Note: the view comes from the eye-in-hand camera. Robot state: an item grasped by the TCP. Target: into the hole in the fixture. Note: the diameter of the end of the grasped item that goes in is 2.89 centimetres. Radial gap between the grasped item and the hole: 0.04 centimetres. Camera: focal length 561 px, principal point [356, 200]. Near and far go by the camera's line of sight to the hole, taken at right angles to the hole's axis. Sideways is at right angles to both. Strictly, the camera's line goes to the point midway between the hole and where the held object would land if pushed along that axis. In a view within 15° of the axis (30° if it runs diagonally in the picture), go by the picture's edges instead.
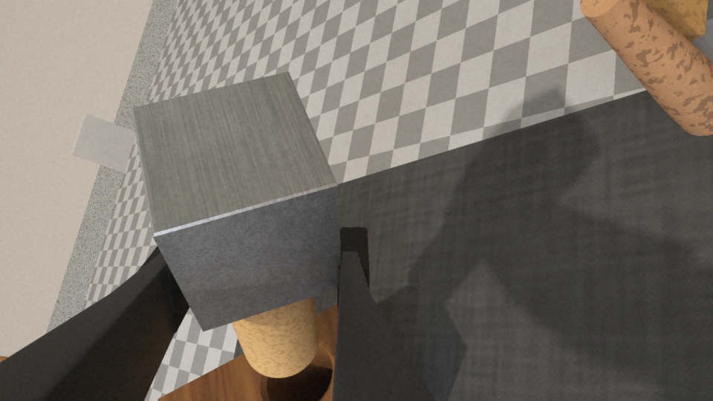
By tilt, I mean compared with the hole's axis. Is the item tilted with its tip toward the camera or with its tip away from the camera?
It's tilted 19° with its tip away from the camera.
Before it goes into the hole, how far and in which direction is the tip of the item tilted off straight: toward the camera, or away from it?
19° away from the camera
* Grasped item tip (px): [281, 340]
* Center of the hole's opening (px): [297, 374]
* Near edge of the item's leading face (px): [305, 367]
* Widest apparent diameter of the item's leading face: 77 px
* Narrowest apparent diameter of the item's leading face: 70 px
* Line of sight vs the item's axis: 24°
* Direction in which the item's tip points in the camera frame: [0.00, 0.60, 0.80]
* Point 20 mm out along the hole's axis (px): [274, 353]
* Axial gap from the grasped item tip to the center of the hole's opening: 21 mm
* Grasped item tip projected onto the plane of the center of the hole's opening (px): [304, 363]
